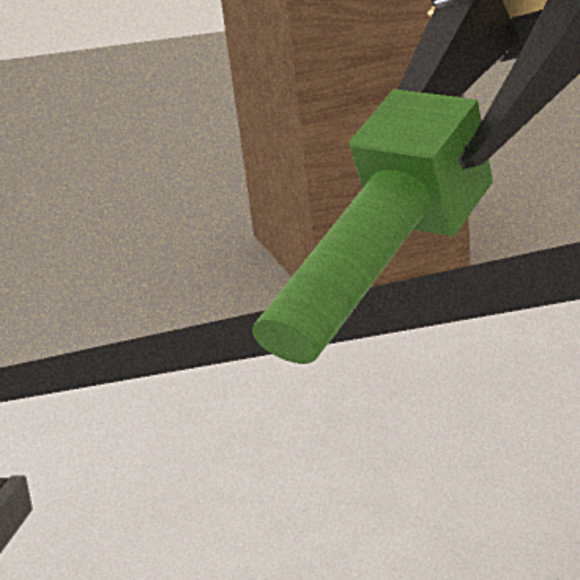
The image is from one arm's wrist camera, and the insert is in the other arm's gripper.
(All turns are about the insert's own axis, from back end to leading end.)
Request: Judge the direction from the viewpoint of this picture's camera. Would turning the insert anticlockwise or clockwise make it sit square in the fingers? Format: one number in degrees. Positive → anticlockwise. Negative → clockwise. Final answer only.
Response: 17

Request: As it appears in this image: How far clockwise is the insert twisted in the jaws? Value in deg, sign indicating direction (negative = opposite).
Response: 17
